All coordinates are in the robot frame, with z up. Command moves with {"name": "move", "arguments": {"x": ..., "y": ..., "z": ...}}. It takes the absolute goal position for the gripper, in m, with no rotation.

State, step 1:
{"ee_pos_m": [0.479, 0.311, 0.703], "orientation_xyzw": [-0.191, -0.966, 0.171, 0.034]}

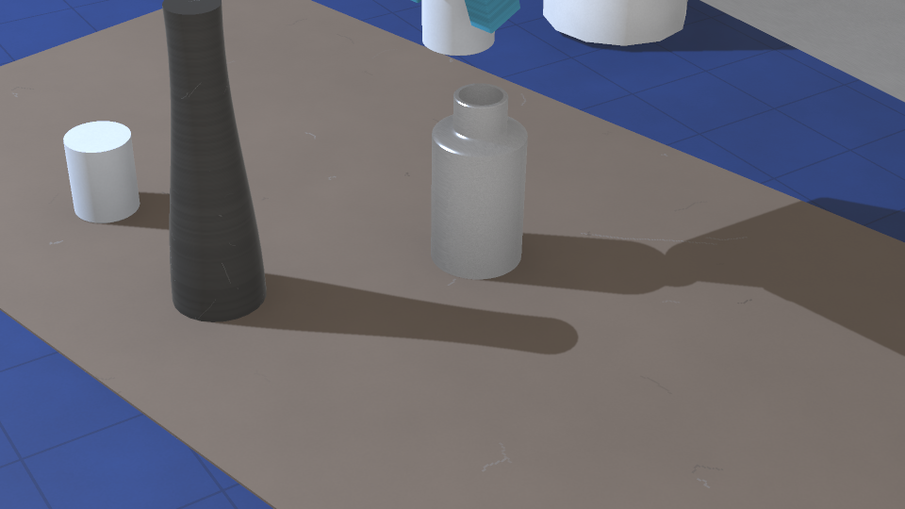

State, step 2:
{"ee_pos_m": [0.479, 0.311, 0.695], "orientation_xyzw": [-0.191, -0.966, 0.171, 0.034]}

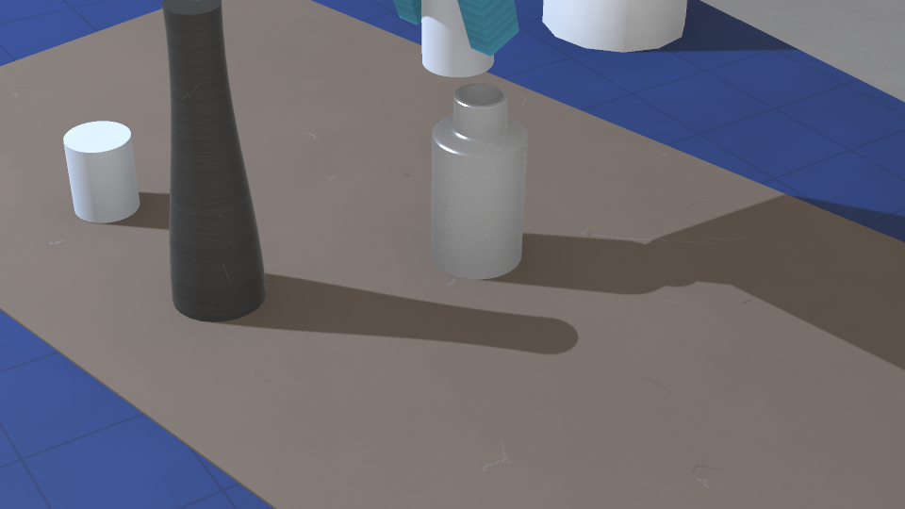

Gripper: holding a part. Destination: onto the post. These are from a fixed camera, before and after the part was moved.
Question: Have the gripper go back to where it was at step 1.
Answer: {"name": "move", "arguments": {"x": 0.479, "y": 0.311, "z": 0.703}}
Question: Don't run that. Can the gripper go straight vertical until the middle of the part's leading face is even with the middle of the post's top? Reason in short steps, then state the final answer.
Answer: Now at [0.479, 0.311, 0.695]
Move by [0.000, 0.000, -0.008]
x: 0.479 + 0.000 = 0.479
y: 0.311 + 0.000 = 0.311
z: 0.695 - 0.008 = 0.687
So: {"name": "move", "arguments": {"x": 0.479, "y": 0.311, "z": 0.687}}
